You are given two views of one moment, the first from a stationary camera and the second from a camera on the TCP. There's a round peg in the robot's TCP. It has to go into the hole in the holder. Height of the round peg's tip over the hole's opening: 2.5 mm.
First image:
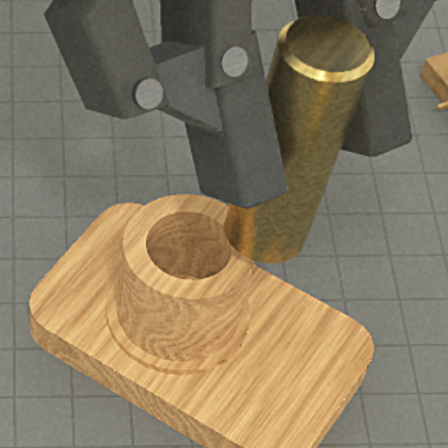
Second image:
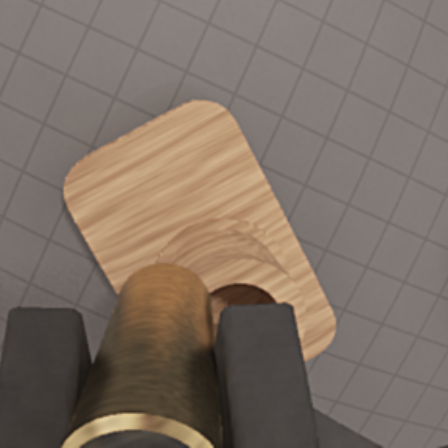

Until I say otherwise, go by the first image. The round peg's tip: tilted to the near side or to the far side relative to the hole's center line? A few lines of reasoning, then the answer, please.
Tip at [263, 234]
30 mm back along its center line: [303, 116]
If it were straight, that would be at [291, 121]
The difference has a component of 7.1 px to the far side
At about 4.42 px/mm, that's 7.1 / 4.42 = 1.6 mm
Its tail end leans asin(1.6 / 30) = 3° that way, so its tip points to the near side
So: near side
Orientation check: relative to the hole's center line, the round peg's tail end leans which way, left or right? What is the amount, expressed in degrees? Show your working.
Tip at [263, 234]
30 mm back along its center line: [303, 116]
If it were straight, that would be at [291, 121]
The difference has a component of 10.5 px right
At about 6.15 px/mm, that's 10.5 / 6.15 = 1.7 mm
Its tail end leans asin(1.7 / 30) = 3° that way, so its tip points left
So: 3° right
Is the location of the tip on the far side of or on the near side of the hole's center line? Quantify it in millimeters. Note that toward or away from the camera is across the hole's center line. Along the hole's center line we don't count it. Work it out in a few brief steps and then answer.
The first image: tip at [263, 234], hole at [189, 245]
The second image: tip at [164, 304], hole at [236, 326]
Let g be the gap along the axis, d the offset away from the first image's camera, and s the offset to the right in the first image
s ≈ 13.0 mm
In the first image it looks 4.0 mm out along the axis: 0.62 g + 0.78 d - 0.03 s = 4.0
In the second image it looks -9.6 mm across the axis (right is positive): -0.87 d - 0.5 s = -9.6
Solving: g = 2.6 mm, d = 3.6 mm
So: 3.6 mm to the far side
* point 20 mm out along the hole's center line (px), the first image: [201, 173]
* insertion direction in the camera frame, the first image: [0.01, 0.55, 0.84]
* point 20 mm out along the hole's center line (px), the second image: [257, 382]
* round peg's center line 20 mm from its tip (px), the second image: [156, 360]
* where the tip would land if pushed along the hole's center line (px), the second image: [164, 299]
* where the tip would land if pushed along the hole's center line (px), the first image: [261, 243]
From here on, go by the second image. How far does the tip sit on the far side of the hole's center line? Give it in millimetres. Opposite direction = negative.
-8.1
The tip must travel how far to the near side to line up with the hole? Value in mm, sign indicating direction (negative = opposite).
-8.1
